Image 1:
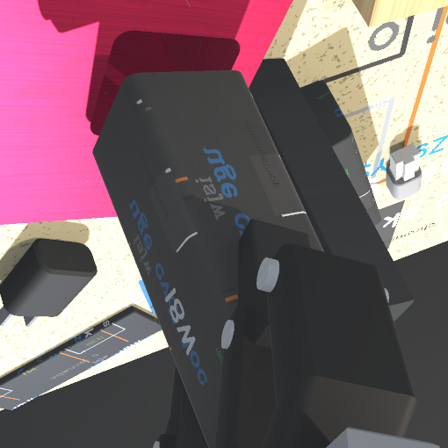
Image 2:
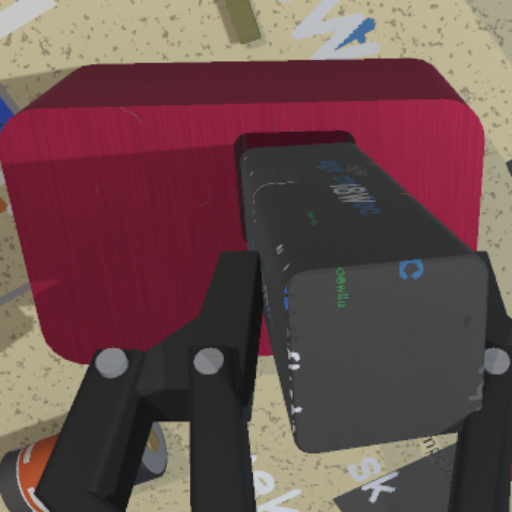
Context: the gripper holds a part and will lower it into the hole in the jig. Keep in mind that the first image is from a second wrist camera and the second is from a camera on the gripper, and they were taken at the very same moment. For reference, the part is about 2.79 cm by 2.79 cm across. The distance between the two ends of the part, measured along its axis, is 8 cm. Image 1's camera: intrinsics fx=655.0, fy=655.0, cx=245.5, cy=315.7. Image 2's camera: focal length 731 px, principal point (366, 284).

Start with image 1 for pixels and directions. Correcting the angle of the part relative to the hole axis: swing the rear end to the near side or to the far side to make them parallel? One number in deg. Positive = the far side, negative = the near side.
-10
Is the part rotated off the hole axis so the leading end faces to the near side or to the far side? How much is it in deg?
10° to the near side
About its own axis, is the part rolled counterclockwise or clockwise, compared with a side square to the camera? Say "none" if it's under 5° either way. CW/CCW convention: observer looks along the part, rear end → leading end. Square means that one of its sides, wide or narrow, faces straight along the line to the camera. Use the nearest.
Clockwise
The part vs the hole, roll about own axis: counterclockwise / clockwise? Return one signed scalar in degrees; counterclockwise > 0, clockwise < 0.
0
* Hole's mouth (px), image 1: (164, 89)
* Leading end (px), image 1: (165, 113)
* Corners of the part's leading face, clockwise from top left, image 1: (126, 73), (243, 69), (195, 145), (90, 155)
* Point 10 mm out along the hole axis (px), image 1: (179, 123)
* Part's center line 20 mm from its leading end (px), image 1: (199, 193)
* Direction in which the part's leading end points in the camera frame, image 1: [-0.38, -0.90, 0.20]
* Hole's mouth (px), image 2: (297, 189)
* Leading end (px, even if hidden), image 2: (303, 203)
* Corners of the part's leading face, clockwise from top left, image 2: (241, 150), (358, 143), (360, 252), (250, 262)
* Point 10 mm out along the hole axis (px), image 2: (297, 204)
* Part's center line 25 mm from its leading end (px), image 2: (321, 235)
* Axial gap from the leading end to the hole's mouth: 5.8 mm
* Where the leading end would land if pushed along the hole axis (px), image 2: (303, 195)
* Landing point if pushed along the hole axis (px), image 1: (156, 93)
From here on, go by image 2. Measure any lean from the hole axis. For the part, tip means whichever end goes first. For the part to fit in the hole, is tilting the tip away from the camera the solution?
No
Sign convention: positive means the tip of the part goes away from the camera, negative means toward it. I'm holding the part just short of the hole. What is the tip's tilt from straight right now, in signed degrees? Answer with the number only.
5
